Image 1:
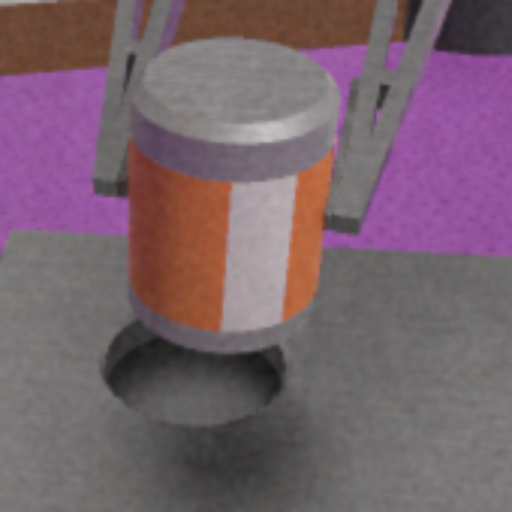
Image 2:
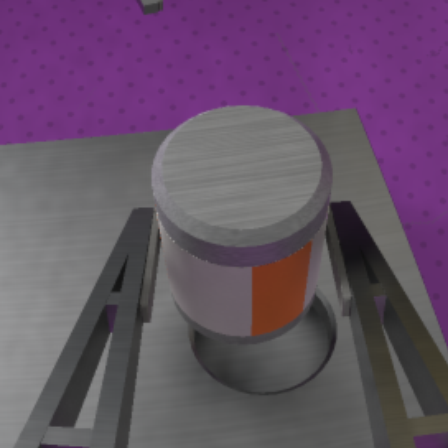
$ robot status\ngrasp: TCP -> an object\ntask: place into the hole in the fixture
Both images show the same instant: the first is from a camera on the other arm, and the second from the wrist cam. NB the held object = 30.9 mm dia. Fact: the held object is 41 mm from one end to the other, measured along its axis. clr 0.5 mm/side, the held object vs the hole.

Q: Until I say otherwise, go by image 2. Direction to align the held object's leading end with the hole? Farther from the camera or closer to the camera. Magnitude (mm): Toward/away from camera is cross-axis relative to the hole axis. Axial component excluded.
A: closer, 2.3 mm
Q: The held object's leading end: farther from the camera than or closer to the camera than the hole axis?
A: farther
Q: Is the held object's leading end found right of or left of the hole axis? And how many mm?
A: left, 5.1 mm
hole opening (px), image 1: (194, 357)
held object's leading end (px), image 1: (219, 301)
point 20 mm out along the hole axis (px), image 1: (195, 267)
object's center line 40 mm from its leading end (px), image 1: (234, 86)
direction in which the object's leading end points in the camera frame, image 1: [0.03, 0.81, 0.58]
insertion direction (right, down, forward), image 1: [0.06, 0.81, 0.59]
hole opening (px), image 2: (263, 327)
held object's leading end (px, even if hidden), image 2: (243, 284)
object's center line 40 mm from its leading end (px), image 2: (241, 168)
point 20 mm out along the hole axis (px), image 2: (267, 284)
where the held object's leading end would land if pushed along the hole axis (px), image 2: (241, 317)
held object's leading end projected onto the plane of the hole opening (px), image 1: (217, 372)
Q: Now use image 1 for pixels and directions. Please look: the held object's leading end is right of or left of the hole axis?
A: right
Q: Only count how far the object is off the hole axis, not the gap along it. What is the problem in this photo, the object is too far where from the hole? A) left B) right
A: B
